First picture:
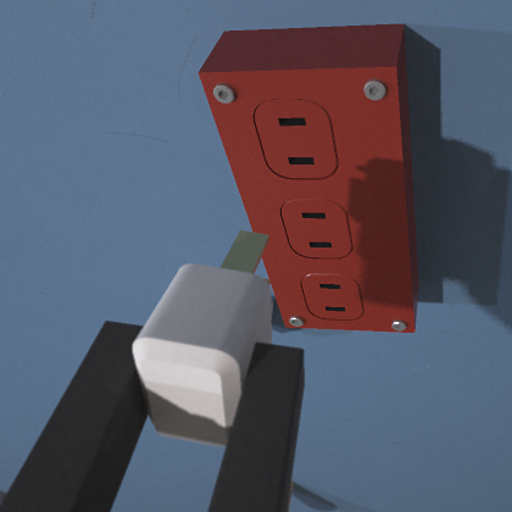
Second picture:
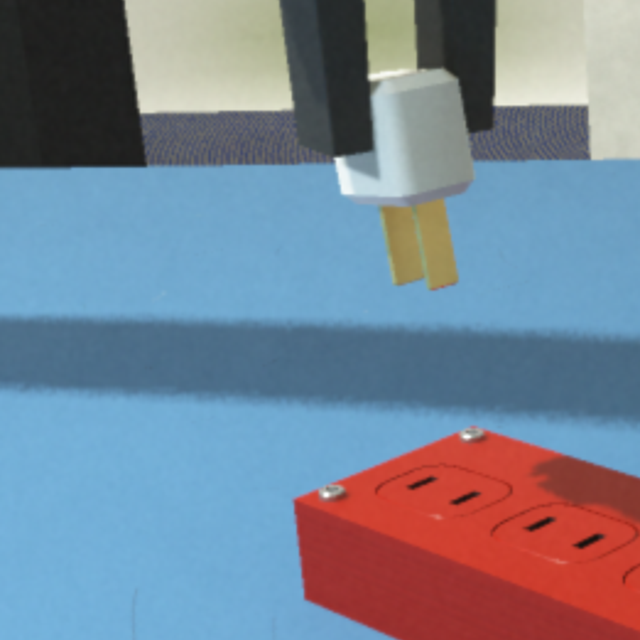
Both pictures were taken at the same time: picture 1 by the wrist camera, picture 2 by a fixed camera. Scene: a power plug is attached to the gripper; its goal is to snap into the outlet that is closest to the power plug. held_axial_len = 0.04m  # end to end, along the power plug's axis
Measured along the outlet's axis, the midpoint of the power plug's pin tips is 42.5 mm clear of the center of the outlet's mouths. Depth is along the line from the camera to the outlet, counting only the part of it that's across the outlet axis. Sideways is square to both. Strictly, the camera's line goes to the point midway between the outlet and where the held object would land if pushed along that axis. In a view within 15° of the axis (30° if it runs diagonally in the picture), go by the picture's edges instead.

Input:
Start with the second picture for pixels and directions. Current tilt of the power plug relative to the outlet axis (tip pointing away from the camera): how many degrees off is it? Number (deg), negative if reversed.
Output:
-6.3
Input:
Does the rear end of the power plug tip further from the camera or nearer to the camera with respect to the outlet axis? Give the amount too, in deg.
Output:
6.3° further
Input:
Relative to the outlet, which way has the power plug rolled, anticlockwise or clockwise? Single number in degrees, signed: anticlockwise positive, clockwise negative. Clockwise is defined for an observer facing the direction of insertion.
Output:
-10.3
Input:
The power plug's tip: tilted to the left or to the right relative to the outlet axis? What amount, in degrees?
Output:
5.8° right
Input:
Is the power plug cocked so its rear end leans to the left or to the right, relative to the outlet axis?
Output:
Left
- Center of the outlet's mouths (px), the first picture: (296, 141)
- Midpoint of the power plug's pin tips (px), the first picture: (256, 257)
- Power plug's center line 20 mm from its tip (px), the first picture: (225, 321)
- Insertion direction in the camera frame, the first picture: [0.12, -0.73, 0.67]
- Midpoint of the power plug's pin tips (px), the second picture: (426, 284)
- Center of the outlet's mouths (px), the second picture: (443, 490)
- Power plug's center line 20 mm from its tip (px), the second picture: (406, 180)
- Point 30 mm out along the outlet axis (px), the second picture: (432, 347)
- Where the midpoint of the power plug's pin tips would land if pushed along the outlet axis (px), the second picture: (442, 490)
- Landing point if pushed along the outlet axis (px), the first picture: (296, 141)
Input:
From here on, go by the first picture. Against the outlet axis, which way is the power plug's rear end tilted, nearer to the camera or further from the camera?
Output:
Nearer
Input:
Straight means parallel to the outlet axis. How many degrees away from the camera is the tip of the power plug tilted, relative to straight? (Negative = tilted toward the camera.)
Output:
7.6°
